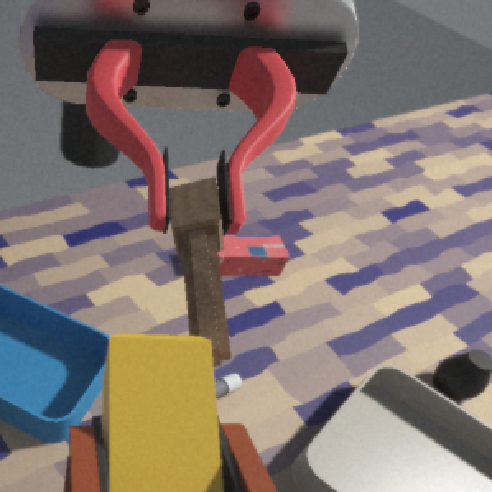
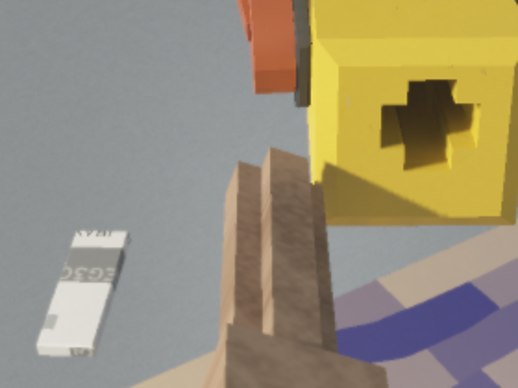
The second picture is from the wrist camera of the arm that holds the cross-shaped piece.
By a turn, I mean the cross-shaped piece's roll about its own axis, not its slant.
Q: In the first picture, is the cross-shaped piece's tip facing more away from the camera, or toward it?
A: Toward
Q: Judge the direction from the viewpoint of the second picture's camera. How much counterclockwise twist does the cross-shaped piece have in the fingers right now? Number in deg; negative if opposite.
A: -20
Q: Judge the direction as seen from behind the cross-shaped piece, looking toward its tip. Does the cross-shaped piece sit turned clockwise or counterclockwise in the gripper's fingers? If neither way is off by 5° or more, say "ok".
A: Clockwise
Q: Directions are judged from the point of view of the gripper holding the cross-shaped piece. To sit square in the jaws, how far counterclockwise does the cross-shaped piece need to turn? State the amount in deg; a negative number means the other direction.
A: +20
